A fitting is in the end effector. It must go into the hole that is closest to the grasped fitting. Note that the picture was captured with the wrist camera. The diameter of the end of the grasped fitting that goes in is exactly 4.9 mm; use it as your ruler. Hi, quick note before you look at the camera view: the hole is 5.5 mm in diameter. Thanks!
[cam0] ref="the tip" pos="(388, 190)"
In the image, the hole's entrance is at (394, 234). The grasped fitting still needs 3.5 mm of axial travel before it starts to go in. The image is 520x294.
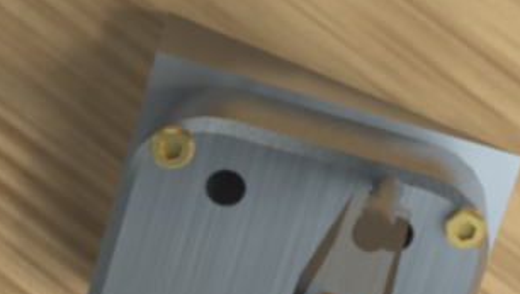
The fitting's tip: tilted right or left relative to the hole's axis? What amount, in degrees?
6.7° right
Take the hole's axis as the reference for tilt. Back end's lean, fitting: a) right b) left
b
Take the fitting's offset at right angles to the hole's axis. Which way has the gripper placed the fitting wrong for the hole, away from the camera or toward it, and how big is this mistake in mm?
Toward the camera, 8.4 mm.
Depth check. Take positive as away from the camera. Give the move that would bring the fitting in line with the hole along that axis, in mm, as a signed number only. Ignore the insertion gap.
+8.4
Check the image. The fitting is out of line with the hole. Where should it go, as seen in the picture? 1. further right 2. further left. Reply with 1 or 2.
1
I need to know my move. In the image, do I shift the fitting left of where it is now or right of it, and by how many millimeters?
Right of it, 1.6 mm
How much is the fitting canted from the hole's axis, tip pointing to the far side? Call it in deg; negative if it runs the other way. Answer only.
-1.3
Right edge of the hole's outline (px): (412, 235)
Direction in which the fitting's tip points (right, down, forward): [0.02, -0.27, 0.96]
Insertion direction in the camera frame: [-0.10, -0.26, 0.96]
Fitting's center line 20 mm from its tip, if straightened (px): (381, 249)
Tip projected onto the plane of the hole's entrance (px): (389, 181)
